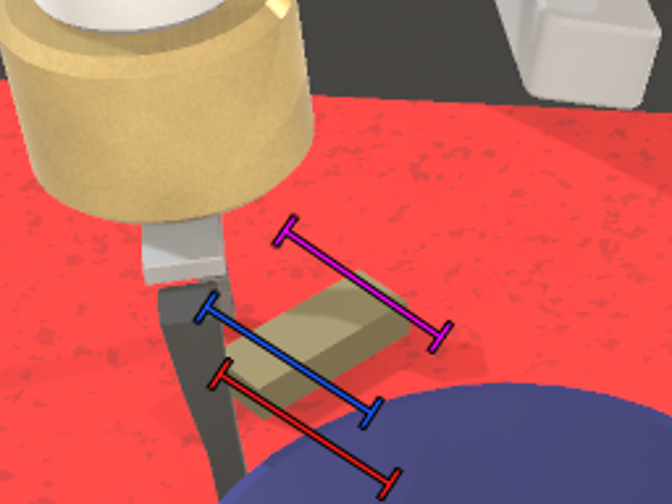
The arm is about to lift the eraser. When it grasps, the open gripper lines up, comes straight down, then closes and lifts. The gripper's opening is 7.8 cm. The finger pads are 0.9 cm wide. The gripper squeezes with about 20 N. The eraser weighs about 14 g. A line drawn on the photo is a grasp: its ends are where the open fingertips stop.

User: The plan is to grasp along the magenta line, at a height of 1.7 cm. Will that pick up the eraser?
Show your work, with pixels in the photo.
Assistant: Open fingertips: (285, 230) and (440, 337)
Way in: clear.
Between the pads: nothing. They close 0.4 cm short of it.
Answer: No.
